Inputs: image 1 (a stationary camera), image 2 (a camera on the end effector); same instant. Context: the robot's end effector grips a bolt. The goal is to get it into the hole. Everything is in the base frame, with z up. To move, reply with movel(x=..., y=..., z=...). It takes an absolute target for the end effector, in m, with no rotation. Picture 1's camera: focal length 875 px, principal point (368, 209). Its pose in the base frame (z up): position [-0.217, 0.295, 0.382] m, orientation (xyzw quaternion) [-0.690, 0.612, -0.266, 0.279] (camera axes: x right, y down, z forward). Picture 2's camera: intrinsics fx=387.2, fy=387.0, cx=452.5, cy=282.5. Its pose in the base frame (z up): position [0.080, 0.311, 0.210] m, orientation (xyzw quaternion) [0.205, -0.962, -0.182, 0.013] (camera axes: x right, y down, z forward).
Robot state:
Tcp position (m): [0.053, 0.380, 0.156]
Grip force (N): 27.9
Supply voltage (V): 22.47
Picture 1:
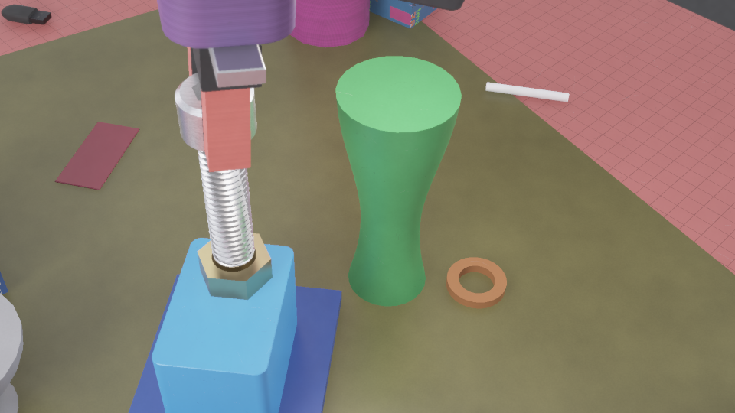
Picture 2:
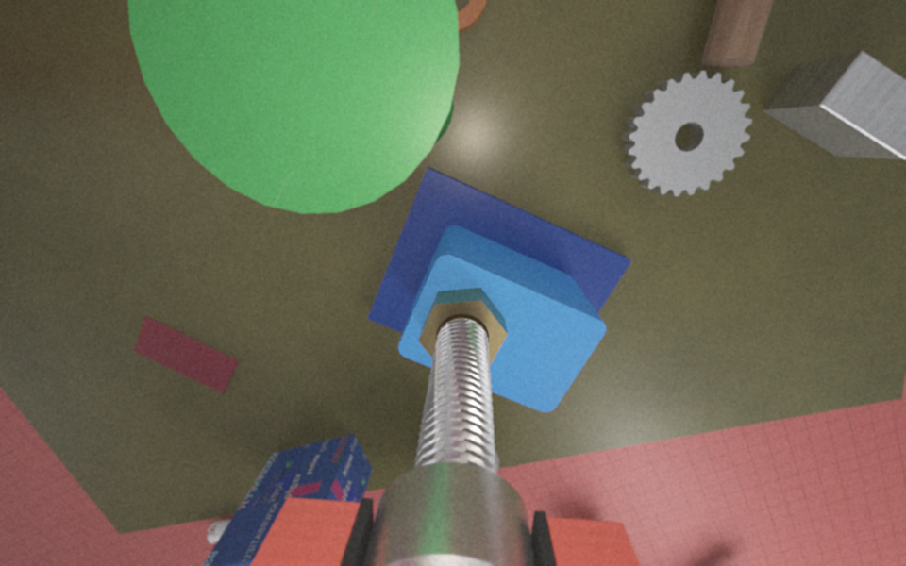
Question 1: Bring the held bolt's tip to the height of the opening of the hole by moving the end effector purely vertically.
movel(x=0.053, y=0.380, z=0.154)
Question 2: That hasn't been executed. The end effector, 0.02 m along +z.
movel(x=0.053, y=0.380, z=0.176)
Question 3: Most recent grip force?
27.9 N
